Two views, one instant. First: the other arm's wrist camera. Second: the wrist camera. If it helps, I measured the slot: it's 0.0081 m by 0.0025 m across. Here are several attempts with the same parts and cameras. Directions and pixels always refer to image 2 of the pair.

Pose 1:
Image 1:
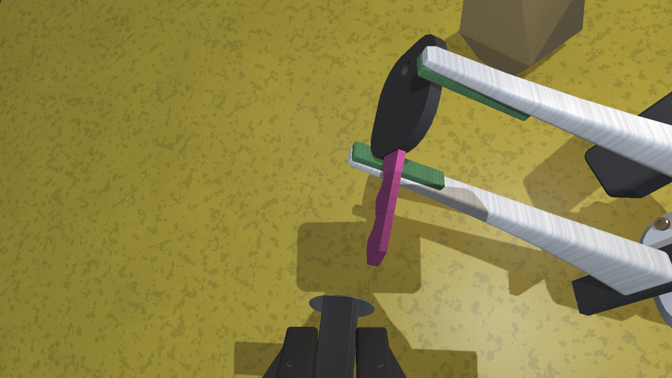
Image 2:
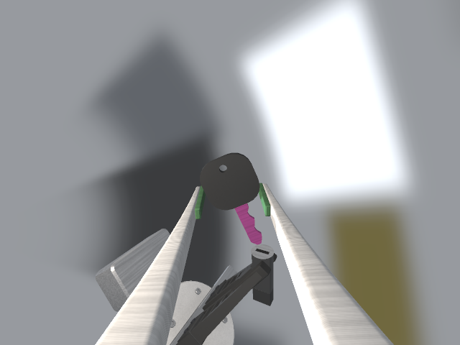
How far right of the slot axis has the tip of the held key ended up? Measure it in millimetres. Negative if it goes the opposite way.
-1.8
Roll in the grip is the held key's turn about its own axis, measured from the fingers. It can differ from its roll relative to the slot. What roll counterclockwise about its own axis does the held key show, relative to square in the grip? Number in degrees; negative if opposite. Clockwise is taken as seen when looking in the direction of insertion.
0
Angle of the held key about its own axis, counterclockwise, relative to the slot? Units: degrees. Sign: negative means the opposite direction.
29
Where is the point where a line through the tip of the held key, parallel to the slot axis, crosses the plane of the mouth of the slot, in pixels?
[259, 257]

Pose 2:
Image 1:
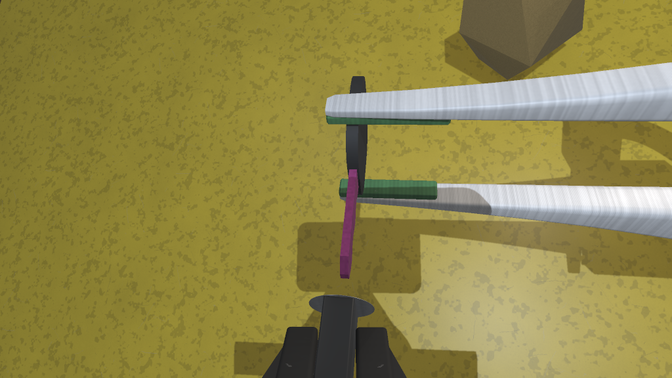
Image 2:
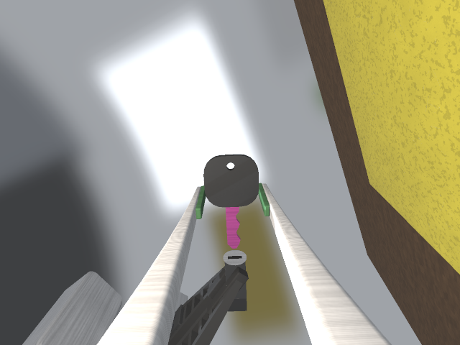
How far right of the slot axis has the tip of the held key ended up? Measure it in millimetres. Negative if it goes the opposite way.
0.0
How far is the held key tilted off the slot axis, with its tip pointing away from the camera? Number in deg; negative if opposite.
0
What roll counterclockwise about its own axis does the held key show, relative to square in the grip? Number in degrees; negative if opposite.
0
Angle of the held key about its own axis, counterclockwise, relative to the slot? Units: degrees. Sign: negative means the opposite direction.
0
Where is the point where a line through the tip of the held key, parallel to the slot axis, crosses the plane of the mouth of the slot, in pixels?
[234, 257]
